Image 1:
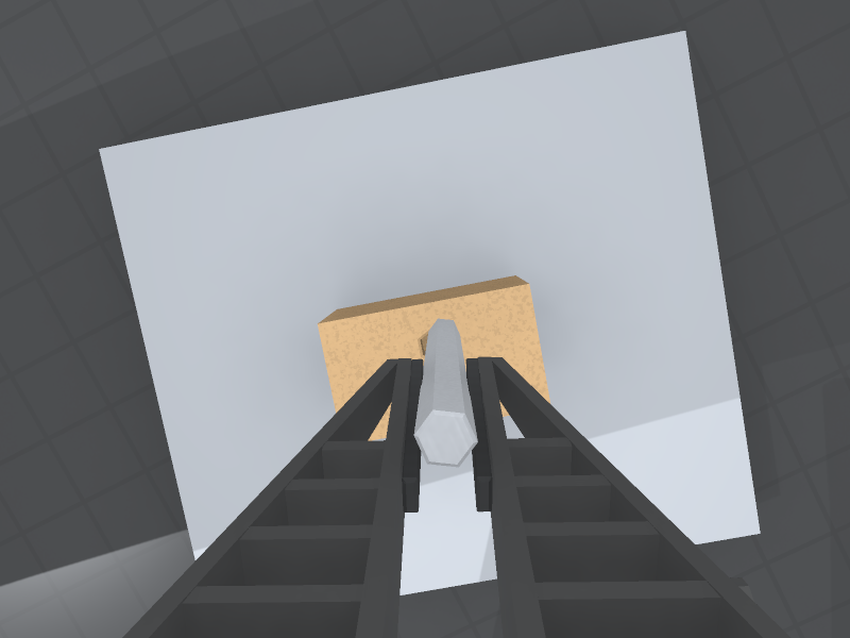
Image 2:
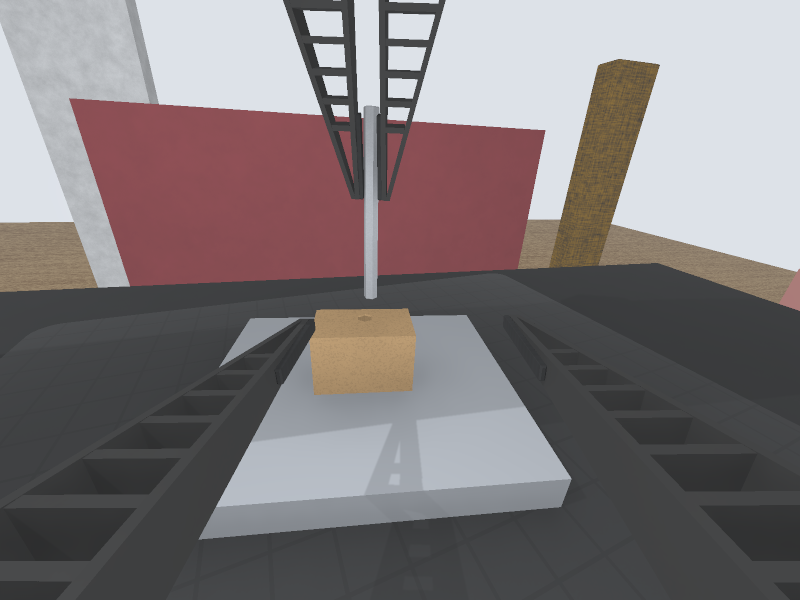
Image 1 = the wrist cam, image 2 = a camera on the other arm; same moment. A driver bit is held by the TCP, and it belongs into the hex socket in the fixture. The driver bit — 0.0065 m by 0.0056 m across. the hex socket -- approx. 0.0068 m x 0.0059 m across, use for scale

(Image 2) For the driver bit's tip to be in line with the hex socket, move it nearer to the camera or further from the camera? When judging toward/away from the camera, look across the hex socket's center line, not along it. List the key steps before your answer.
Tip at [370, 297], hex socket at [365, 317]
Gap along the axis ≈ 9.5 mm
Pushed straight in, it lands at [370, 314]
Its miss has a component of 3.4 px further from the camera
Scale that way ≈ 0.92 px/mm
Offset = 3.4 / 0.92 = 3.7 mm
So: nearer

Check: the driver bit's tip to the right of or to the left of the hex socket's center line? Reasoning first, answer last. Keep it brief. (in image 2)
Tip at [370, 297], hex socket at [365, 317]
Gap along the axis ≈ 9.5 mm
Pushed straight in, it lands at [370, 314]
Its miss has a component of 5.5 px to the right
Scale that way ≈ 2.01 px/mm
Offset = 5.5 / 2.01 = 2.7 mm
So: right

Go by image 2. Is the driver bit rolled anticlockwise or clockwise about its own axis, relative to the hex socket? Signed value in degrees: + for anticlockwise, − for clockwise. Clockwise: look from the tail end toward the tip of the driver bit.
13

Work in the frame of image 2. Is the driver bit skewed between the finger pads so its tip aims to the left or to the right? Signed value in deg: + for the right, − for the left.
0

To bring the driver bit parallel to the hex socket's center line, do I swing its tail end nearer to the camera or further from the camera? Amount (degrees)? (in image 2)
0 degrees

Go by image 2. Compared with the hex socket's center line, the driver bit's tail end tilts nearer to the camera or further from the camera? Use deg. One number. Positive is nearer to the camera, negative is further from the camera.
0
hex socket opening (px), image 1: [434, 345]
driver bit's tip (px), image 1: [444, 332]
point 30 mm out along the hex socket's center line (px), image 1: [432, 370]
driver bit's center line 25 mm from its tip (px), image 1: [444, 351]
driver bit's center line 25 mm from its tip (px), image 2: [370, 247]
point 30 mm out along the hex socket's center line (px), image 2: [364, 259]
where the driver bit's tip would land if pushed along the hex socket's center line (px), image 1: [444, 326]
